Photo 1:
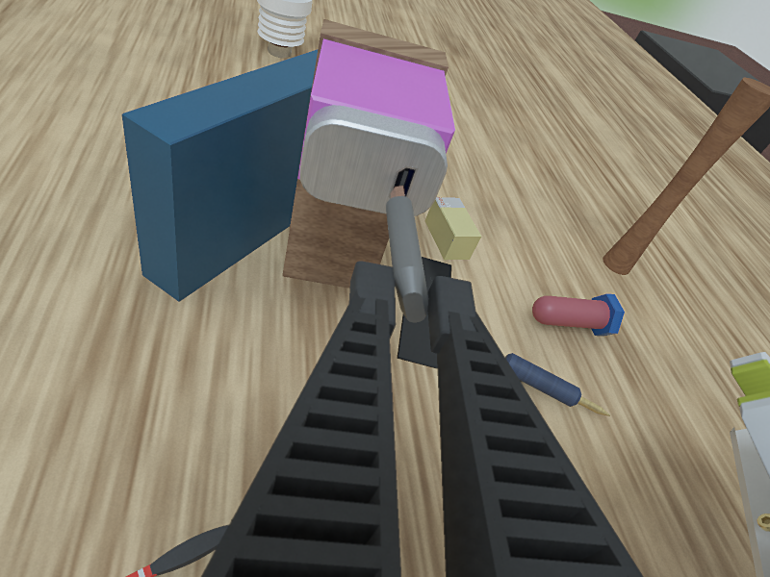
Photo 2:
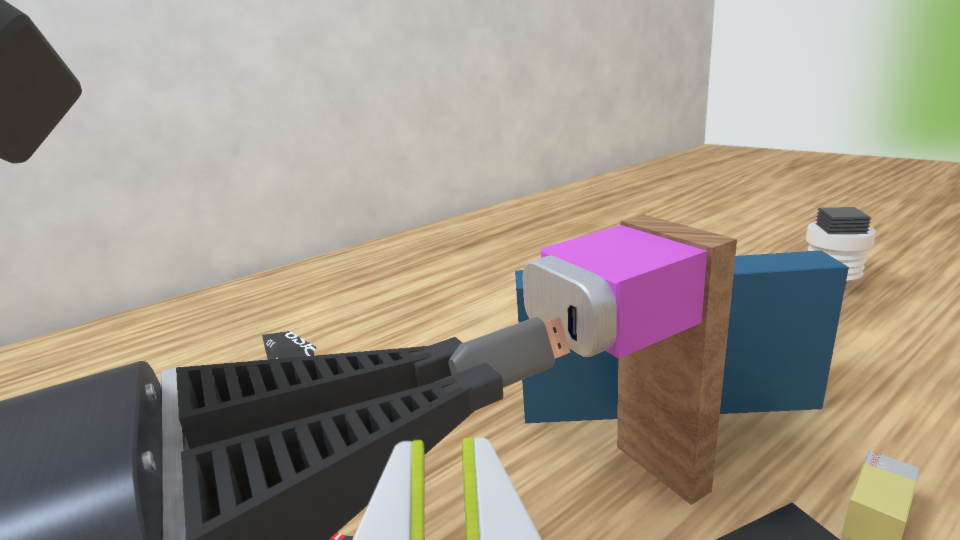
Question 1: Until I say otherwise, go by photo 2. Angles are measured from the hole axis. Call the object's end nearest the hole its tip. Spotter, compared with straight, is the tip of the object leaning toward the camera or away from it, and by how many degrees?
Away from the camera, 4°
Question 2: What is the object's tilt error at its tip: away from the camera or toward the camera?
The tip is off by 4° away from the camera.
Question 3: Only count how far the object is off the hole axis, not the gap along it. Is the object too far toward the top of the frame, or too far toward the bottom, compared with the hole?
Too far toward the bottom
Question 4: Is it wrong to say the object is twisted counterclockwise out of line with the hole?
No
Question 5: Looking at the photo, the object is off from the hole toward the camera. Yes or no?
No
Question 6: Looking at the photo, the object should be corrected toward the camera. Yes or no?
Yes
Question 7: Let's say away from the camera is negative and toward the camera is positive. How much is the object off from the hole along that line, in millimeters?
-2.0 mm
